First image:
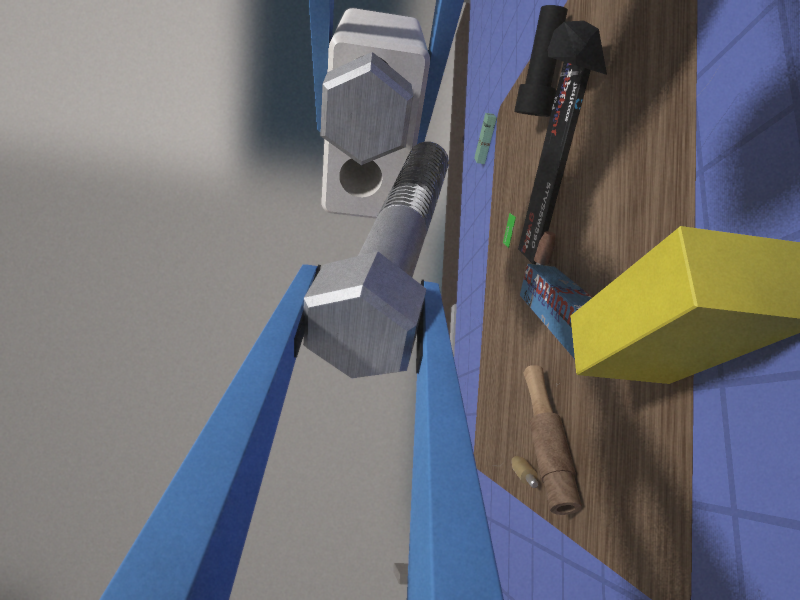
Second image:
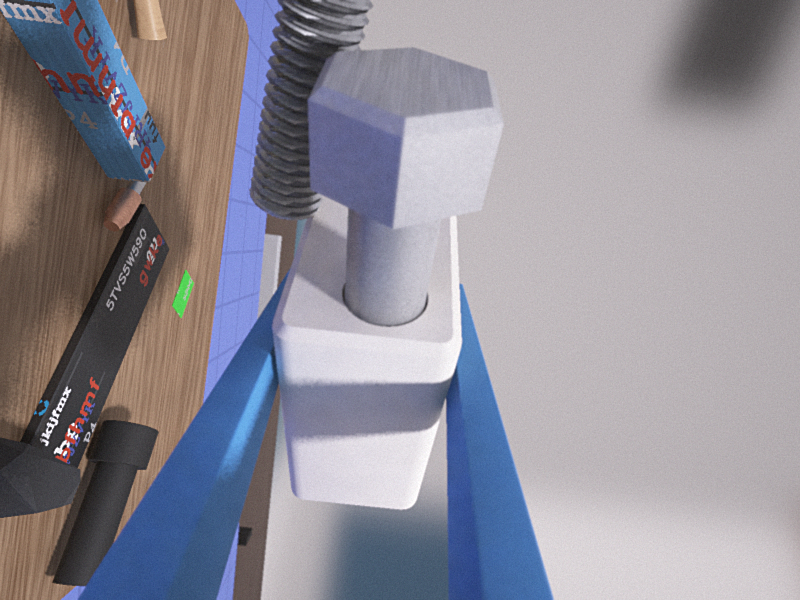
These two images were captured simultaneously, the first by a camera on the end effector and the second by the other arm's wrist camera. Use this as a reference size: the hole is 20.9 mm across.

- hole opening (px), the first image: x=360, y=177
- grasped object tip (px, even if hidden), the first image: x=428, y=161
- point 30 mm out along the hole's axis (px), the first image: x=357, y=205
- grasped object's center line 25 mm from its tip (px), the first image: x=419, y=183
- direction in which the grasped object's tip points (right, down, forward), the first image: [0.20, -0.60, 0.77]
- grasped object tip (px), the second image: x=285, y=200
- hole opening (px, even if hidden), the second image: x=396, y=194
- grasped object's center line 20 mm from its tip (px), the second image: x=298, y=135
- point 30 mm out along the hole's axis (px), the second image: x=408, y=96
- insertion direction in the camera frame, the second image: [-0.10, 0.71, 0.70]
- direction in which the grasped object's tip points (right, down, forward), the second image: [-0.32, 0.70, 0.64]
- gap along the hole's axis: 2.2 mm
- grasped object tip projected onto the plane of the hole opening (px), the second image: x=285, y=206
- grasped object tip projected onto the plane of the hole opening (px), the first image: x=428, y=159
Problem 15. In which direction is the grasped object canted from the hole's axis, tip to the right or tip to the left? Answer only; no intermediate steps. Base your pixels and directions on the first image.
right
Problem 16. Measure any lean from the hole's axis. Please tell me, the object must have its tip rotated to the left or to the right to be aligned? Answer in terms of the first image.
To the left.
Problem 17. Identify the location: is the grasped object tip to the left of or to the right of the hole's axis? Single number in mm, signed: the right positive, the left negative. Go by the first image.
32.5
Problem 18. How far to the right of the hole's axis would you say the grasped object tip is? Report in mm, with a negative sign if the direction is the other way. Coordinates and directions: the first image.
32.5
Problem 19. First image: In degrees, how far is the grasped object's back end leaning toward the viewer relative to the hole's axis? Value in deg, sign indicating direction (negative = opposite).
-1
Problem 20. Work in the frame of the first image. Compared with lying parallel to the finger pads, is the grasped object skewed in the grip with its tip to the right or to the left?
right
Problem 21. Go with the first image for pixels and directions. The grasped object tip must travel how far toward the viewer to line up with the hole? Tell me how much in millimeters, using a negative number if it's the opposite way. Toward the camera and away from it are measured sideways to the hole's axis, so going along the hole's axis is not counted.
-8.5
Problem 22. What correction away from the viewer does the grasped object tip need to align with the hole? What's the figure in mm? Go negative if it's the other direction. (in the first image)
8.5
